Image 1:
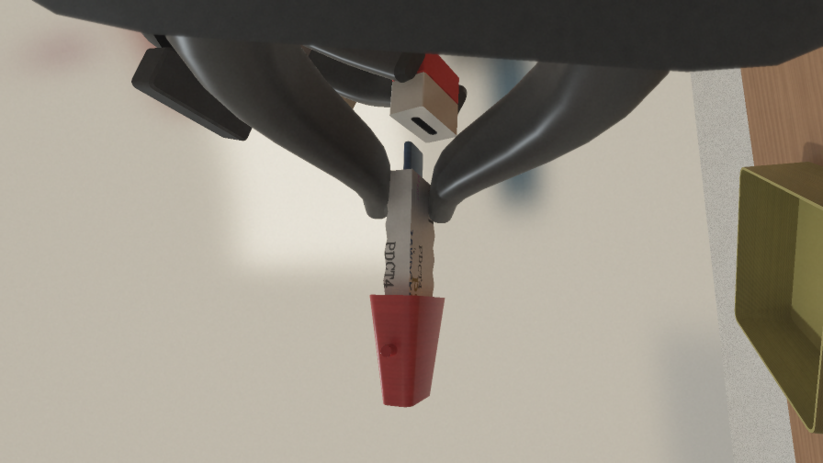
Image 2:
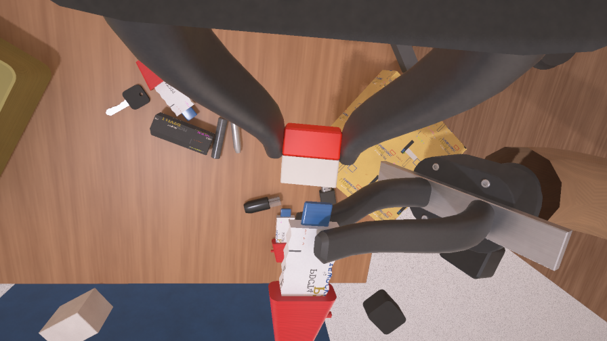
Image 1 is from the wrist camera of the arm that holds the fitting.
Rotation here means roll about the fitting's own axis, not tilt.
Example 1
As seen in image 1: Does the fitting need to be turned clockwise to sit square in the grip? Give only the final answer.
yes
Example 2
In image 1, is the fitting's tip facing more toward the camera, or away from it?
away
